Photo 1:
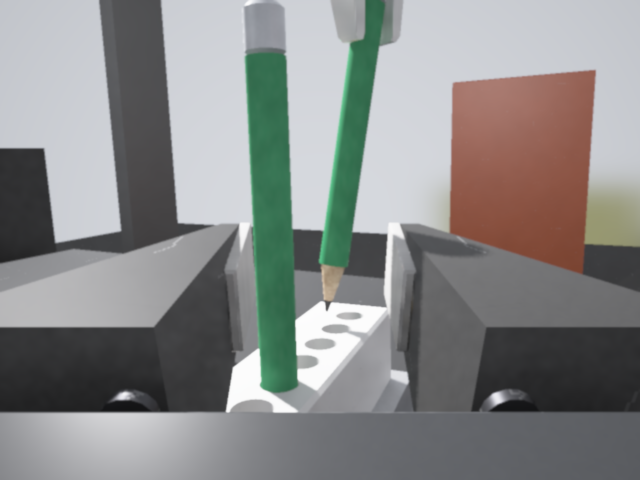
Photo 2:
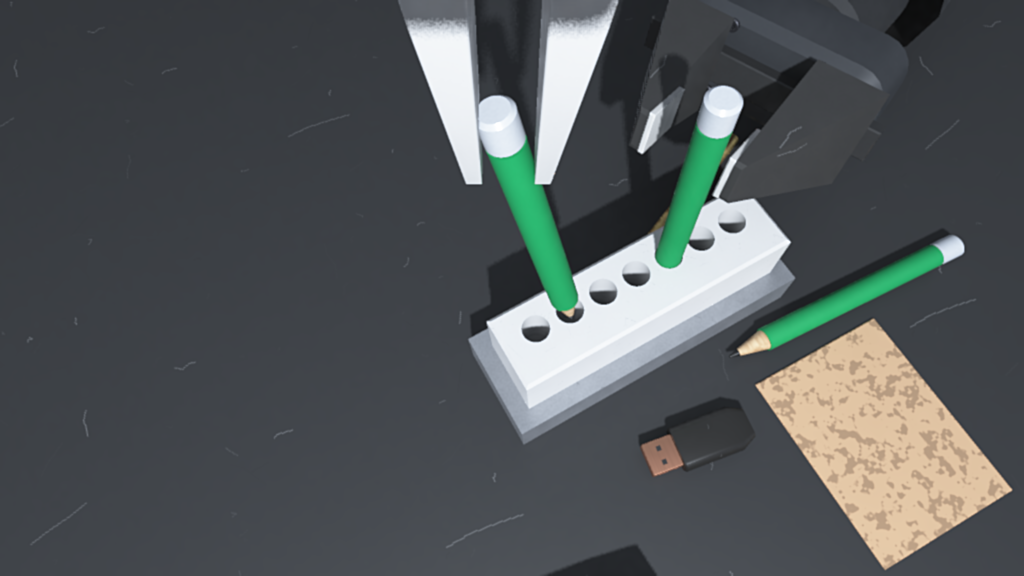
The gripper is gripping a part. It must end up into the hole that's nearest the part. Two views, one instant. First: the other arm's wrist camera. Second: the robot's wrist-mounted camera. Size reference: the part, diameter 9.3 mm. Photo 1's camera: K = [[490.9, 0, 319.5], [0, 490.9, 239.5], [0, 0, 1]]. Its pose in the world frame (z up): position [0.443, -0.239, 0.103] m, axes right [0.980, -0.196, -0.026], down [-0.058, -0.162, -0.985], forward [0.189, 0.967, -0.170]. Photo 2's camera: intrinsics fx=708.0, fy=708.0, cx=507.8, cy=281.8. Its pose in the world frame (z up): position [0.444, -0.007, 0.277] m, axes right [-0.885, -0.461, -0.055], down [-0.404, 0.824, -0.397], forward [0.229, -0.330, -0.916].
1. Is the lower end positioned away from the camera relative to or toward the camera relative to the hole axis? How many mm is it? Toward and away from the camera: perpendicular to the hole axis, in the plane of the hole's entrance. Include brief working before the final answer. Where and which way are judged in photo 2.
Photo 2: lower end at (571, 317), hole at (569, 310)
Photo 1: lower end at (326, 311), hole at (336, 328)
Let g be the gap along the axis, d the offset away from photo 2's camera, and s the offset to the right in photo 2
s ≈ 0.7 mm
In photo 2 it looks -2.3 mm out along the axis: 0.36 g + 0.93 d = -2.3
In photo 1 it looks 5.6 mm out along the axis: 0.94 g - 0.28 d - 0.19 s = 5.6
Solving: g = 4.8 mm, d = -4.3 mm
Answer: Toward, 4.3 mm

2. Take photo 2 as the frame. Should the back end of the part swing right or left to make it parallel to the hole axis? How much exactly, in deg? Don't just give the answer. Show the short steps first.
Lower end at (571, 317)
50 mm back along its center line: (545, 246)
If it were straight, that would be at (576, 252)
The difference has a component of 31.7 px left
At about 3.65 px/mm, that's 31.7 / 3.65 = 8.7 mm
Its back end leans asin(8.7 / 50) = 10° that way, so its lower end points right
Answer: Right, 10 deg

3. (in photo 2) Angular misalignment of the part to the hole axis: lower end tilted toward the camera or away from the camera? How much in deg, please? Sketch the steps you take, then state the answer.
Lower end at (571, 317)
50 mm back along its center line: (545, 246)
If it were straight, that would be at (576, 252)
The difference has a component of 4.9 px away from the camera
At about 3.27 px/mm, that's 4.9 / 3.27 = 1.5 mm
Its back end leans asin(1.5 / 50) = 2° that way, so its lower end points toward the camera
Answer: Toward, 2 deg

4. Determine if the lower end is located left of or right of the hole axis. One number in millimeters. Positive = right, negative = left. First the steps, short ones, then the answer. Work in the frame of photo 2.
Lower end at (571, 317), hole at (569, 310)
Gap along the axis ≈ 4.8 mm
Pushed straight in, it lands at (571, 322)
Its miss has a component of 2.1 px right
Scale that way ≈ 2.91 px/mm
Offset = 2.1 / 2.91 = 0.7 mm
Answer: 0.7
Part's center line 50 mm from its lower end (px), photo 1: (348, 159)
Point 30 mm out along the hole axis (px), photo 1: (334, 237)
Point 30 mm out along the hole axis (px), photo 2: (572, 274)
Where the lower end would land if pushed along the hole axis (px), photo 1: (327, 325)

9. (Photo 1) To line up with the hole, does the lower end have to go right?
Yes

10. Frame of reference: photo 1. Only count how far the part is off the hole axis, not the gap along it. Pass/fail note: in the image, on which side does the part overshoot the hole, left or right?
Left
